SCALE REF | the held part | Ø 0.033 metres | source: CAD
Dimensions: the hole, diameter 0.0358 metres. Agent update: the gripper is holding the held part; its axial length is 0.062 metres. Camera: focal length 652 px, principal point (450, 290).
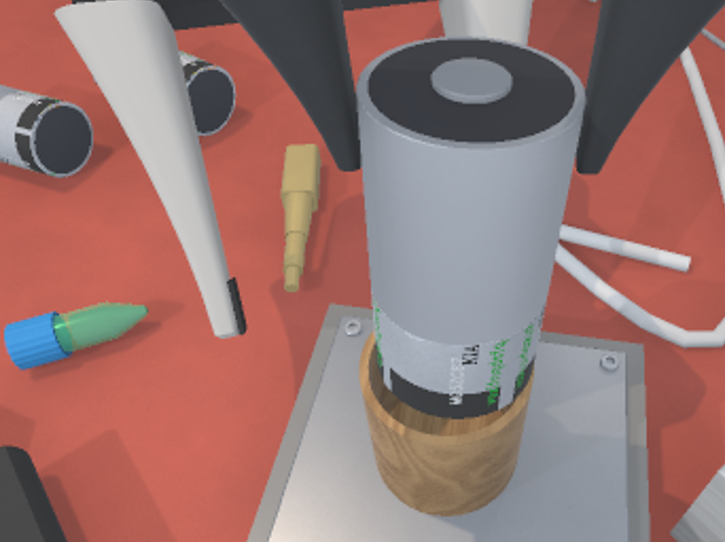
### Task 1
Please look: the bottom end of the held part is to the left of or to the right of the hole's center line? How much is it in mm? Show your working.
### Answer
Leading end at (455, 353), hole at (446, 364)
Gap along the axis ≈ 12.0 mm
Pushed straight in, it lands at (454, 383)
Its miss has a component of 8.4 px right
Scale that way ≈ 4.41 px/mm
Offset = 8.4 / 4.41 = 1.9 mm
=> 1.9 mm right
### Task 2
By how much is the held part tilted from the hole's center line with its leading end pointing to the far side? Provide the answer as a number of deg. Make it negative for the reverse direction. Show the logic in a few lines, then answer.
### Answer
If it were straight, the held part would be seen about 33° from end-on
It's seen about 39° from end-on
Its tail end leans 39 - 33 = 6° to the far side, so its leading end points to the near side
=> -6
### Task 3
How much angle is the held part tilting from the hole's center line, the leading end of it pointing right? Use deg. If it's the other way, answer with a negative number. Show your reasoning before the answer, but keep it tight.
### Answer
Leading end at (455, 353)
50 mm back along its center line: (467, 150)
If it were straight, that would be at (458, 169)
The difference has a component of 9.2 px right
At about 6.54 px/mm, that's 9.2 / 6.54 = 1.4 mm
Its tail end leans asin(1.4 / 50) = 2° that way, so its leading end points left
=> -2
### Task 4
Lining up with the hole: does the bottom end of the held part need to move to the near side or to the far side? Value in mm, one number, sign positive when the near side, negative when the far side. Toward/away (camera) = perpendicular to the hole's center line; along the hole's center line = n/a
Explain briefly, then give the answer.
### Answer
Leading end at (455, 353), hole at (446, 364)
Gap along the axis ≈ 12.0 mm
Pushed straight in, it lands at (454, 383)
Its miss has a component of 18.5 px to the near side
Scale that way ≈ 3.78 px/mm
Offset = 18.5 / 3.78 = 4.9 mm
=> -4.9
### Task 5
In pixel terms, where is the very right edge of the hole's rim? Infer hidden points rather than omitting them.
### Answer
(524, 365)
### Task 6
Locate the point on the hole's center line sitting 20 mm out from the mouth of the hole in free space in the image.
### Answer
(446, 311)
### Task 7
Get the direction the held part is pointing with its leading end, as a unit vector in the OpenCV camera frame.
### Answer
[-0.03, 0.70, 0.71]
